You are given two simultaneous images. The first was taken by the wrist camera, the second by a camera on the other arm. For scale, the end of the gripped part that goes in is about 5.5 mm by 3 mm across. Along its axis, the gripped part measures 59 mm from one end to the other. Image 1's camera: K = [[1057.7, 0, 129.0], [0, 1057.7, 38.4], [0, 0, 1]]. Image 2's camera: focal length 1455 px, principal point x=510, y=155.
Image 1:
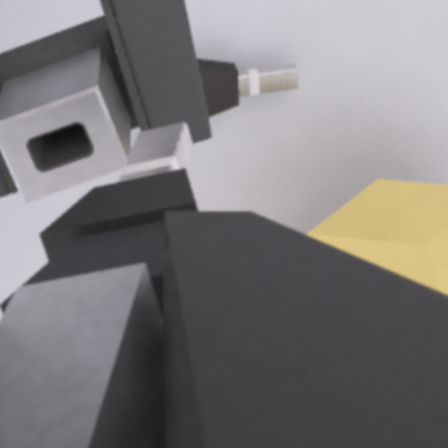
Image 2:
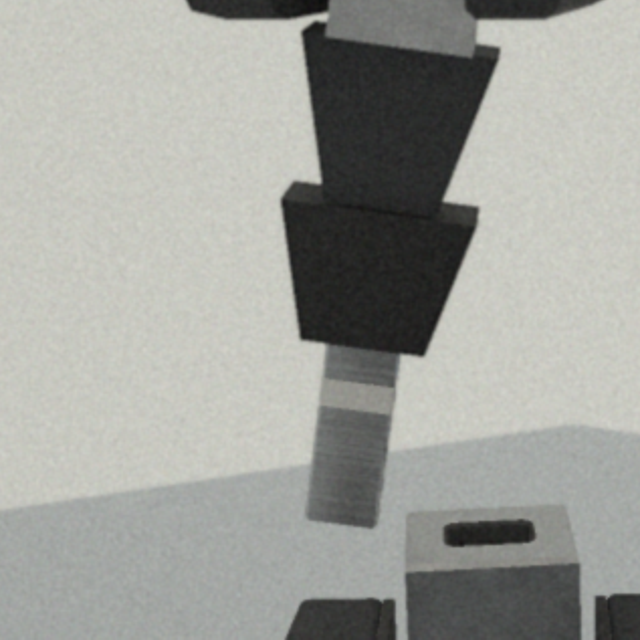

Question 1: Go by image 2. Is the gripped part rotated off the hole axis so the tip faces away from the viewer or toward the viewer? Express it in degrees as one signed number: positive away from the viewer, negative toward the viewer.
2

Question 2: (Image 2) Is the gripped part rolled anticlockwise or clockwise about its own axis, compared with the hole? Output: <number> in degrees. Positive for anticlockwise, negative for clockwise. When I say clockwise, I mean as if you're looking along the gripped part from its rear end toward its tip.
-4

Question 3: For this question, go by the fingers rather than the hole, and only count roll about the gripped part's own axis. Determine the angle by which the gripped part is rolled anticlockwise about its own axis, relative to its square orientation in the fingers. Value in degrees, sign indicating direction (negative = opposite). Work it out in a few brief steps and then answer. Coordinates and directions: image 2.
Across its tip, its midline runs from x=306, y=511 to x=378, y=521
Square in the fingers, that would run from x=309, y=506 to x=375, y=525
So it's rolled about 17° anticlockwise
=> 17

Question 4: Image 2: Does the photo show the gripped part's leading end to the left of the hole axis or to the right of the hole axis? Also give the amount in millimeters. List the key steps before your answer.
Tip at x=342, y=516, hole at x=489, y=532
Gap along the axis ≈ 0.6 mm
Pushed straight in, it lands at x=342, y=523
Its miss has a component of 146.1 px to the left
Scale that way ≈ 13.4 px/mm
Offset = 146.1 / 13.4 = 10.9 mm
=> 10.9 mm left

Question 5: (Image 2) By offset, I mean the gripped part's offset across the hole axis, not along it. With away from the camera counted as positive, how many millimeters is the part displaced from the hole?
3.1 mm

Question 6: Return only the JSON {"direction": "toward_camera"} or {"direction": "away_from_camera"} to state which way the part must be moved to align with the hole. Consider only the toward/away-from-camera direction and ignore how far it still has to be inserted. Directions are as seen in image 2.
{"direction": "toward_camera"}
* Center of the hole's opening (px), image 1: x=60, y=147
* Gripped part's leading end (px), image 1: x=165, y=139
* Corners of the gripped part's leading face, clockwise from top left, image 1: x=137, y=131, x=186, y=120, x=194, y=146, x=144, y=156
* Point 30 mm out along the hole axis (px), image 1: x=36, y=287
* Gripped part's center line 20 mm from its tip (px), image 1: x=135, y=226
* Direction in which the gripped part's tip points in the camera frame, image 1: [0.17, -0.30, 0.94]
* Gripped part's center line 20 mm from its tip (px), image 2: x=375, y=263
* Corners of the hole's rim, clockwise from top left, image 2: x=446, y=524, x=529, y=520, x=533, y=541, x=447, y=545
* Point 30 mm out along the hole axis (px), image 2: x=477, y=133
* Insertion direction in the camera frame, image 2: [0.03, 0.98, 0.17]
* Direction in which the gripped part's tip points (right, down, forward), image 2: [-0.14, 0.97, 0.19]
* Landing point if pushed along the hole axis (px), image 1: x=165, y=136
